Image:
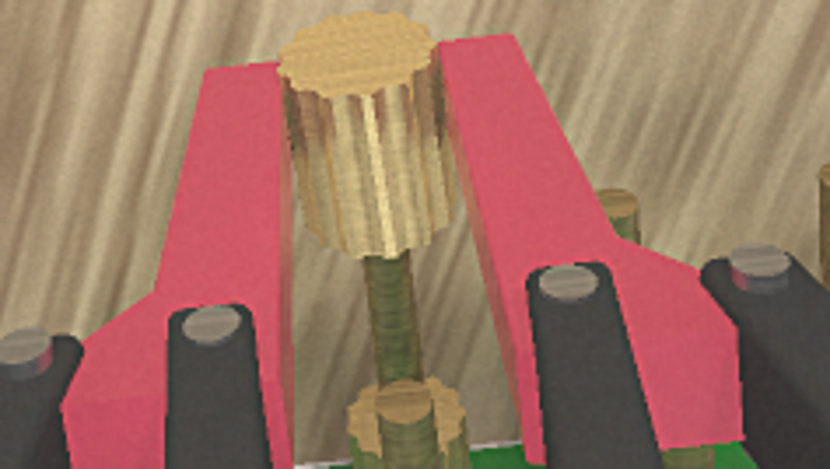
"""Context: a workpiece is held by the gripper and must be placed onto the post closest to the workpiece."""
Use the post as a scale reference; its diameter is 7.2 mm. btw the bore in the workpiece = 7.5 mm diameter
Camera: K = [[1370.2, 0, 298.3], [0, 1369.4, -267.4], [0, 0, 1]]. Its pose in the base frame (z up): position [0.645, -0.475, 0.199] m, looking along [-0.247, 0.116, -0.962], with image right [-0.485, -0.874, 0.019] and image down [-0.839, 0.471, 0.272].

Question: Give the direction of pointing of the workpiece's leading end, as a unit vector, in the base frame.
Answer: [-0.94, 0.35, -0.04]
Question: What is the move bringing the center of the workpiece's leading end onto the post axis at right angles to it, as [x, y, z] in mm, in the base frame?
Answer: [0.0, 0.0, 0.0]
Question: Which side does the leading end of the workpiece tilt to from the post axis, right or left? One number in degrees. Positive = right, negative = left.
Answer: 1.8
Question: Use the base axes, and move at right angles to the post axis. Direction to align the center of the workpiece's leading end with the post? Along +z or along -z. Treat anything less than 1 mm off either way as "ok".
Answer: ok
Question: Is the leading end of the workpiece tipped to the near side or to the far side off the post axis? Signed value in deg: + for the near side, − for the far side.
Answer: -2.0
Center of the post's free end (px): [404, 401]
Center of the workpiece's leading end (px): [380, 206]
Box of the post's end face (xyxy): [375, 379, 433, 423]
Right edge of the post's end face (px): [433, 397]
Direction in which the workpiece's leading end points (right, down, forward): [0.15, 0.94, 0.31]
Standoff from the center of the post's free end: 28.2 mm
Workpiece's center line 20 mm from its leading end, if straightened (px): [362, 56]
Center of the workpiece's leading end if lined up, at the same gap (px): [380, 206]
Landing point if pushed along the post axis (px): [404, 401]
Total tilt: 2.7 deg
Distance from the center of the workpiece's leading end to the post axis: 0.0 mm
